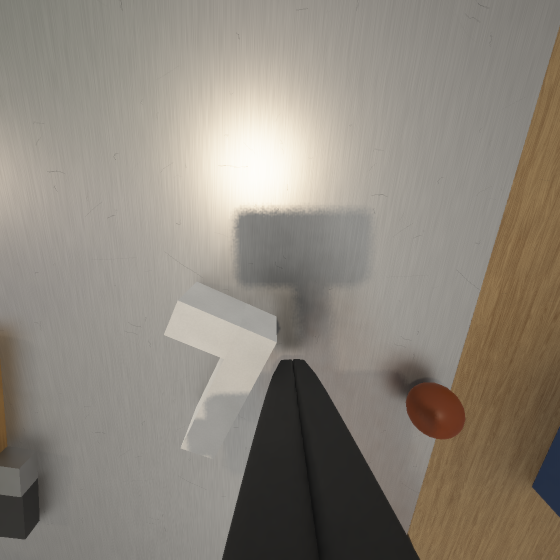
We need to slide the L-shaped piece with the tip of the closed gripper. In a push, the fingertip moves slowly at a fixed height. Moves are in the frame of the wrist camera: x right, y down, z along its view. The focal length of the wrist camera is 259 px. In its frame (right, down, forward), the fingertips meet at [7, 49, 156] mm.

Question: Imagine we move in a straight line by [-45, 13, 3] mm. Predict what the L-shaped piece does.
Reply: It slides, and turns clockwise by about 30° (seen from above).

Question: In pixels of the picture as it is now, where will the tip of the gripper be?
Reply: [218, 382]

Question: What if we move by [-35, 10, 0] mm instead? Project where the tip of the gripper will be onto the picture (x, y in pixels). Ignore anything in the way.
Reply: [233, 377]

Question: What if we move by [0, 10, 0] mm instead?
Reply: [292, 378]

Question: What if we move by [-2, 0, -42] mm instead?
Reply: [291, 392]
